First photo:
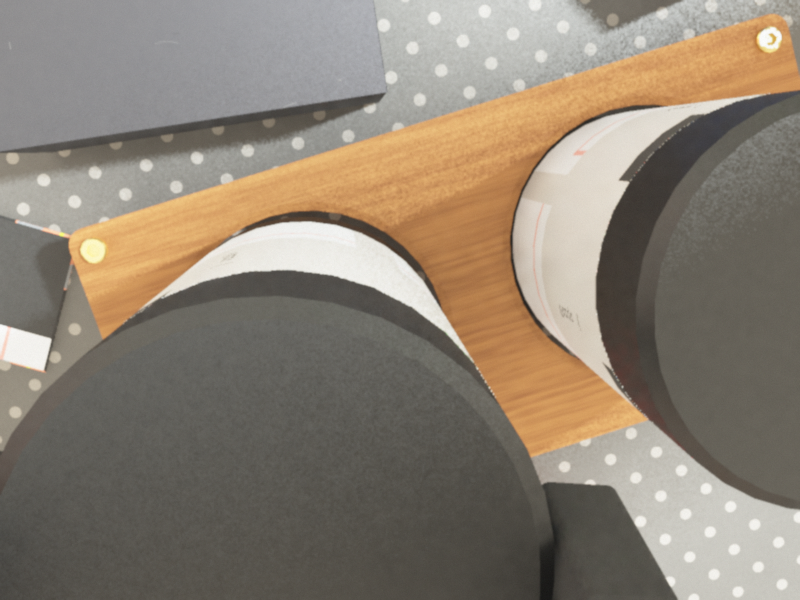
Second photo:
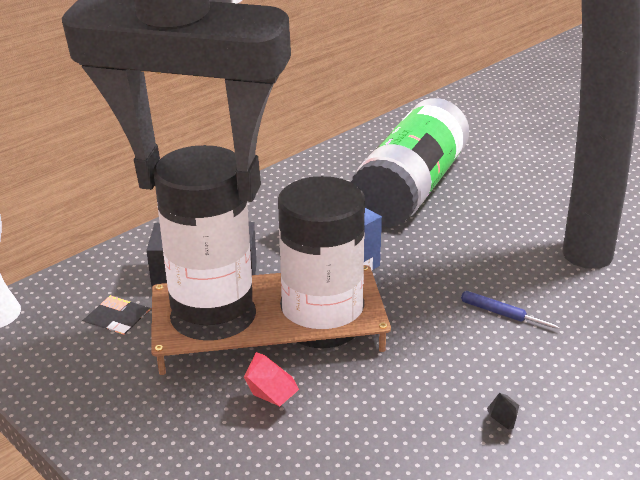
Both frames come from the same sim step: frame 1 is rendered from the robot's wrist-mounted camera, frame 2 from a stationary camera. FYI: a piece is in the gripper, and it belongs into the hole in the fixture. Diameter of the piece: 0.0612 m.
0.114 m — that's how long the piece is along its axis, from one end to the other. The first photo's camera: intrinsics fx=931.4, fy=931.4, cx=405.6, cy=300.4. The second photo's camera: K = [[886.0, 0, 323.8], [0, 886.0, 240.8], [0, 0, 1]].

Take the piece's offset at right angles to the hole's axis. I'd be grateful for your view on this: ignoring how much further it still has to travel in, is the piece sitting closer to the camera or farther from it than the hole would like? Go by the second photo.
farther
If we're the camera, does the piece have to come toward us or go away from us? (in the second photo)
toward us
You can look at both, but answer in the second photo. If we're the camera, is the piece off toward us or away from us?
away from us
